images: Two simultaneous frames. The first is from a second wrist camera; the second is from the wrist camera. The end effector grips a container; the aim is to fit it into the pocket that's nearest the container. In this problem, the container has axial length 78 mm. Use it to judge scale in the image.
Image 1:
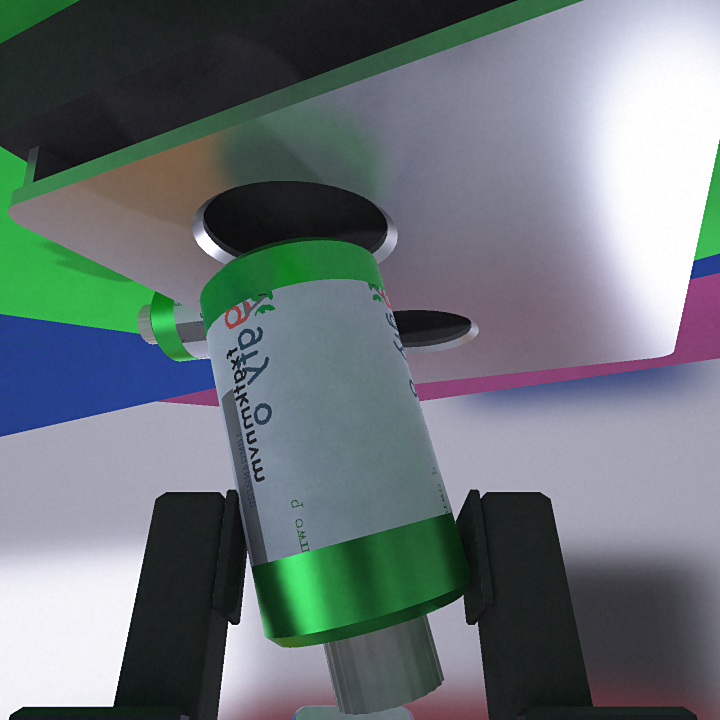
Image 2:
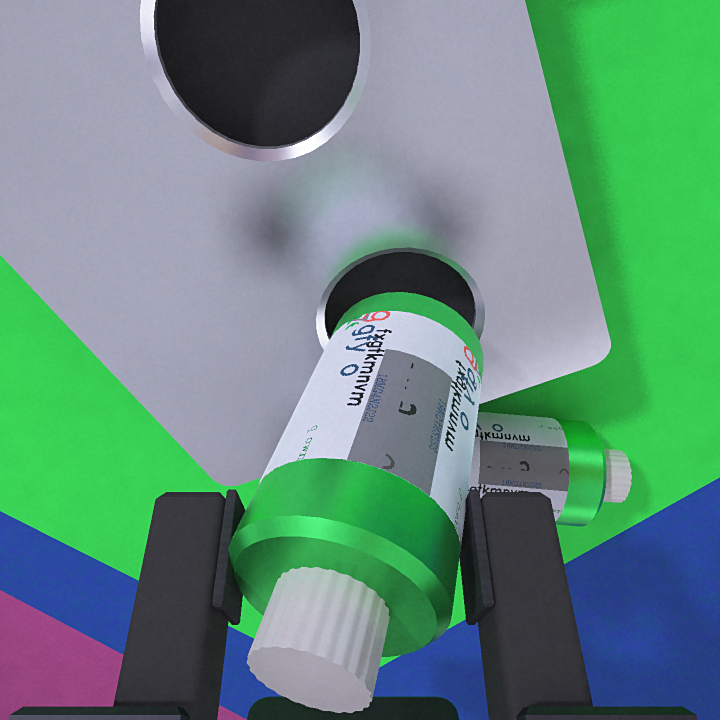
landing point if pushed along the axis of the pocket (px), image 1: (290, 235)
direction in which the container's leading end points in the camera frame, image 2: [0.25, -0.60, 0.76]
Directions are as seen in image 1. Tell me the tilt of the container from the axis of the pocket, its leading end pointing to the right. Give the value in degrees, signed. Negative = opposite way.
-14
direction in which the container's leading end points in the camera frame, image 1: [-0.25, -0.92, 0.29]
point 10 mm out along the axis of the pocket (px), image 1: (295, 282)
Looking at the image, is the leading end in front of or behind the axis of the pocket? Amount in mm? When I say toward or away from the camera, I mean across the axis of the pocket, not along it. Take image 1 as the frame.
in front, 1.4 mm
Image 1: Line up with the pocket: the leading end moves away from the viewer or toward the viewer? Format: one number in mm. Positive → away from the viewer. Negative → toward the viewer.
+1.4
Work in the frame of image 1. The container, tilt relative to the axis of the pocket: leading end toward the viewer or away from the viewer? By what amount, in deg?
away, 3 deg
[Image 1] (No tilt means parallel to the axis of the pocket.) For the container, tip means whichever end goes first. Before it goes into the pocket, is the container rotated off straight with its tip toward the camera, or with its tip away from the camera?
It's rotated with its tip away from the camera.
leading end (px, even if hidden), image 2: (407, 353)
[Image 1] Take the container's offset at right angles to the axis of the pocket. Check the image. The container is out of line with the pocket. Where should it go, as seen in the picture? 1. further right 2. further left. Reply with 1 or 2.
1
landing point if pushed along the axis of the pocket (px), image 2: (404, 329)
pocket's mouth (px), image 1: (296, 239)
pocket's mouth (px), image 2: (400, 324)
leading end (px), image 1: (289, 280)
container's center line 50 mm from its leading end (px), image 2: (356, 520)
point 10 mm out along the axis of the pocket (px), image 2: (403, 347)
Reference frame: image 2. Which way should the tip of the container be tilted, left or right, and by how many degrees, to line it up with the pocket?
Left, 15 degrees
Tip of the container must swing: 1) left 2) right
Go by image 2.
1
